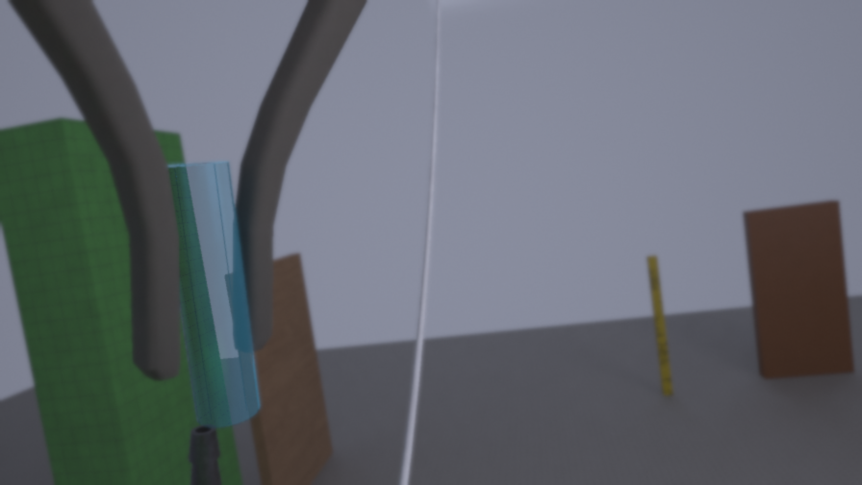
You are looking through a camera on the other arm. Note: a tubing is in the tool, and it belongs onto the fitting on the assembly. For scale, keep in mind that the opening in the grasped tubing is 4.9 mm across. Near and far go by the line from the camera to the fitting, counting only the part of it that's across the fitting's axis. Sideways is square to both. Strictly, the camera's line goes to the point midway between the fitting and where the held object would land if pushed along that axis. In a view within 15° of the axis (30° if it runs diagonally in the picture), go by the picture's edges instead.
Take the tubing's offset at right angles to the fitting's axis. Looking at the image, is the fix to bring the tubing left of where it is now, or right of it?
The fix is to bring it left.
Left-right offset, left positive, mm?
-3.6 mm
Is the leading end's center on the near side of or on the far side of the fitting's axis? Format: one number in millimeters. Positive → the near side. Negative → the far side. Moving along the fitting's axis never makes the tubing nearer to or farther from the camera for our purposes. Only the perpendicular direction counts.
+4.9
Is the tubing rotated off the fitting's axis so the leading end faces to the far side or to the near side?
far side
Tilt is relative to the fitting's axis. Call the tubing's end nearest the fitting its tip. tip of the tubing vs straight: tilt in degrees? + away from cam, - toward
+3°
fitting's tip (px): [203, 429]
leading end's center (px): [229, 413]
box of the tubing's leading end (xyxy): [197, 399, 260, 429]
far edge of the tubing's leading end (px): [227, 400]
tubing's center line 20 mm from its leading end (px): [210, 276]
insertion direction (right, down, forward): [0.00, 0.99, 0.11]
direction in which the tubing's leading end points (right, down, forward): [0.06, 0.98, 0.20]
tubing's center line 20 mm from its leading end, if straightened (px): [223, 273]
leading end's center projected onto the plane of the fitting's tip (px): [230, 440]
